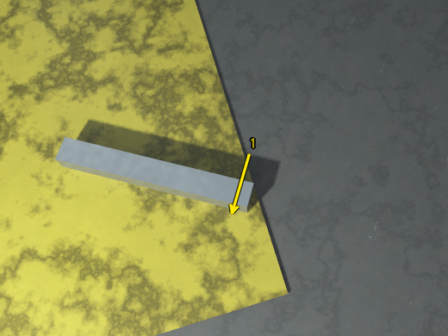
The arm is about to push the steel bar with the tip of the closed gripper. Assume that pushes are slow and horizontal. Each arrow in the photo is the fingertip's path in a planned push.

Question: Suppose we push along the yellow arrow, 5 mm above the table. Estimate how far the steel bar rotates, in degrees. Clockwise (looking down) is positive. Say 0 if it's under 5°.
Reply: 20
